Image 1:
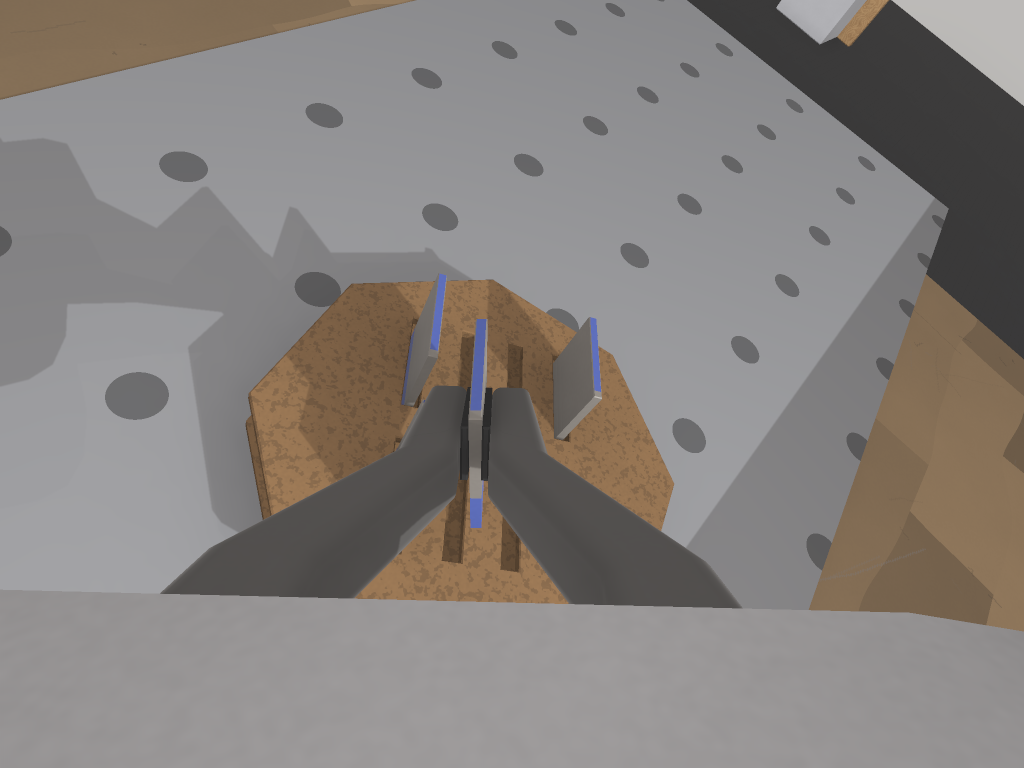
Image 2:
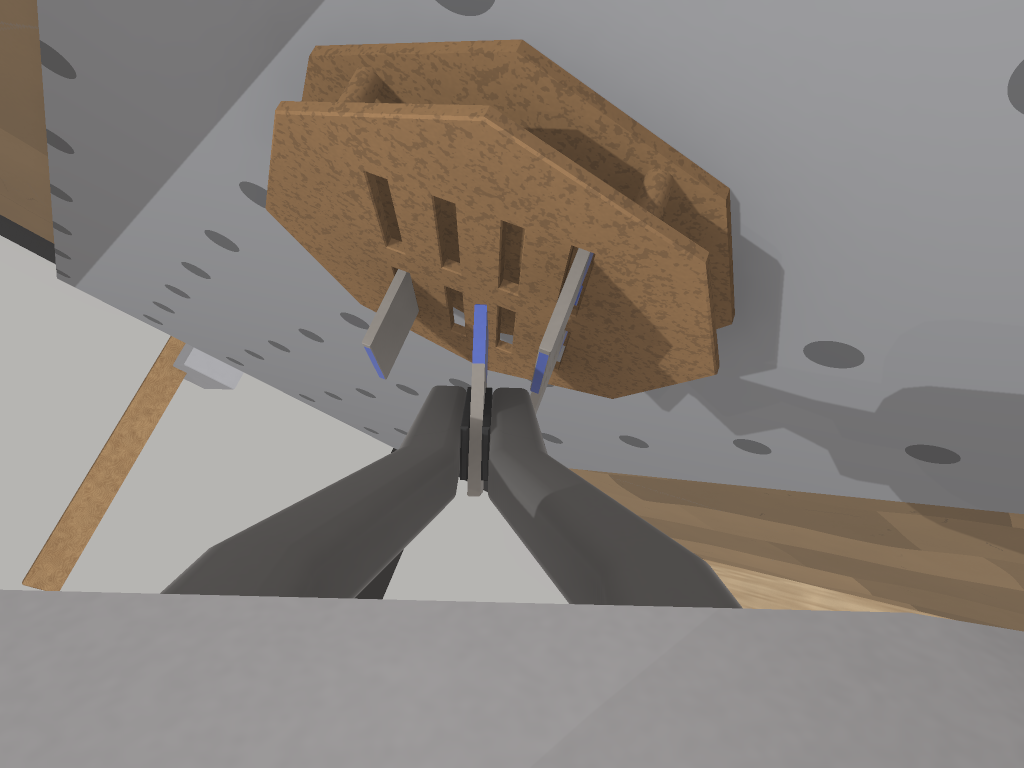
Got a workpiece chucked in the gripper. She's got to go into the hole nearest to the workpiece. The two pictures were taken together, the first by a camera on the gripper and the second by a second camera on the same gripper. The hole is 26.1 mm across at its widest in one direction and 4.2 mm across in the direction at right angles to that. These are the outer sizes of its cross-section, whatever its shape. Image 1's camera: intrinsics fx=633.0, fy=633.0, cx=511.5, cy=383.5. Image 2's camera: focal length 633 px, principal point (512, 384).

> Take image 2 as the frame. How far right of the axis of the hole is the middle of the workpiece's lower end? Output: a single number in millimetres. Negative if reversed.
0
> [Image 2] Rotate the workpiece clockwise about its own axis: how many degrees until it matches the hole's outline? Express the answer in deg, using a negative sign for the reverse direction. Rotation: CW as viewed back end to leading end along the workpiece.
-1
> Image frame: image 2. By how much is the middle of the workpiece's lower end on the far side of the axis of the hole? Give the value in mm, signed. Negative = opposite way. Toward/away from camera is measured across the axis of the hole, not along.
0
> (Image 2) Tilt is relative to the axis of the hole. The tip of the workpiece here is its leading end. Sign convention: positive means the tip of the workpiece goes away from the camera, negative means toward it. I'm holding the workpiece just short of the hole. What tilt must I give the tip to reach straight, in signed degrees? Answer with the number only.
7
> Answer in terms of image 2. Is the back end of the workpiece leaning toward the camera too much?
No
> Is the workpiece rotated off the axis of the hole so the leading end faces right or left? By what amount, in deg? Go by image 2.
21 deg left
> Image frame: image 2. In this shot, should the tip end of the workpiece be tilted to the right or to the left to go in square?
It should be tilted to the right.
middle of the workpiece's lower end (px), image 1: (478, 476)
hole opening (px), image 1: (456, 502)
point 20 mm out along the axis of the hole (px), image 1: (487, 464)
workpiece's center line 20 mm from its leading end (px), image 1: (478, 412)
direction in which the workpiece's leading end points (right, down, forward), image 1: [-0.04, 0.69, 0.72]
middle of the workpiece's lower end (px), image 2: (482, 321)
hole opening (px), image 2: (510, 262)
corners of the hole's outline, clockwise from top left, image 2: (502, 221), (524, 229), (517, 295), (499, 288)
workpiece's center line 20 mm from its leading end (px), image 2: (478, 427)
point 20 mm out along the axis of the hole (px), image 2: (471, 352)
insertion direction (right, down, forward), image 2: [0.36, -0.88, 0.30]
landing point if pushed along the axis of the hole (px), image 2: (508, 262)
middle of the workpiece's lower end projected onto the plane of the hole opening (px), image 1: (458, 501)
